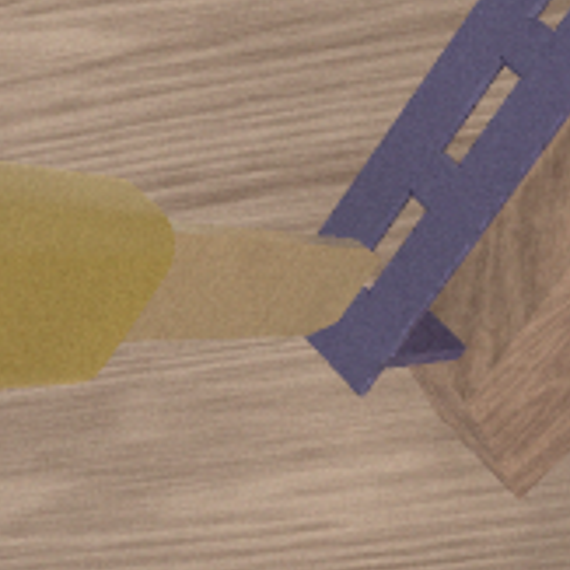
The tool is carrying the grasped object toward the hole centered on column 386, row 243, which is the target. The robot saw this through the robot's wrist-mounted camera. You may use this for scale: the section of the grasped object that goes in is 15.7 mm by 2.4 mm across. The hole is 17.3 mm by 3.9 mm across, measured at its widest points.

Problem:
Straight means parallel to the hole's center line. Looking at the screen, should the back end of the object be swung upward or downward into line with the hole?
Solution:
downward
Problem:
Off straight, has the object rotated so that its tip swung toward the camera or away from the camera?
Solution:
Away from the camera
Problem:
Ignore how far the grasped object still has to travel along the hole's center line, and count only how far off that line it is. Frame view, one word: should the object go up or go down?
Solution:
up
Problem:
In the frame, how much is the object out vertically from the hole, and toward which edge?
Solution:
7.0 mm, toward the bottom edge
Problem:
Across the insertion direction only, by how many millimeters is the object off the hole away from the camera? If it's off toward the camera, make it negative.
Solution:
-6.3 mm
